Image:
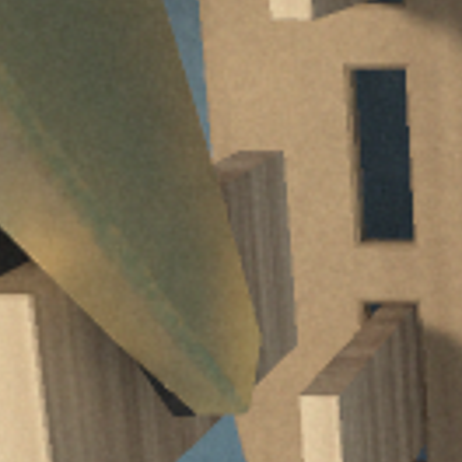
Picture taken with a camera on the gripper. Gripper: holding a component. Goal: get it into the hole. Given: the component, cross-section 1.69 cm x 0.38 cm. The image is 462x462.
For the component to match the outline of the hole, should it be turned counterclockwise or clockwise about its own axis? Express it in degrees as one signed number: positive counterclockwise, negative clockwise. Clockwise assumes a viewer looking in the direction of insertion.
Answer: 0
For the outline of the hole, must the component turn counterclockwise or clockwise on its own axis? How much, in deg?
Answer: 0 deg
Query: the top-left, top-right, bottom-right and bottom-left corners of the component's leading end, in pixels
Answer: (240, 149), (284, 150), (298, 343), (255, 343)
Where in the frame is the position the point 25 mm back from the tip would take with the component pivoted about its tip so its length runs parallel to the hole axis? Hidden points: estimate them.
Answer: (176, 319)
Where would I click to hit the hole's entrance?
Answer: (381, 157)
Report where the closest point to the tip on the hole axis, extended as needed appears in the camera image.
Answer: (271, 239)
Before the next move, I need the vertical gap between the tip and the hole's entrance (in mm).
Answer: 43.7
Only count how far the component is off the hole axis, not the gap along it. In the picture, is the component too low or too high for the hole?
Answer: It's too low in the picture.
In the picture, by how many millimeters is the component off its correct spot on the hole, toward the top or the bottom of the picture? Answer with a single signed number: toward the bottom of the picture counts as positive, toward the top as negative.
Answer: +0.8 mm
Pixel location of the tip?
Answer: (269, 248)
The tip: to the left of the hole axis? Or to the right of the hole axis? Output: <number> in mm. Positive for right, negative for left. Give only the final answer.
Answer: -0.2
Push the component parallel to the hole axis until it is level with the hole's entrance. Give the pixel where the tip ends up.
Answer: (380, 165)
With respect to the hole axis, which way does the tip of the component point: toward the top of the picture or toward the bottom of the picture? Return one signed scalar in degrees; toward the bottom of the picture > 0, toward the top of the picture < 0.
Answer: 0
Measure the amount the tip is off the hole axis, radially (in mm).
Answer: 0.8
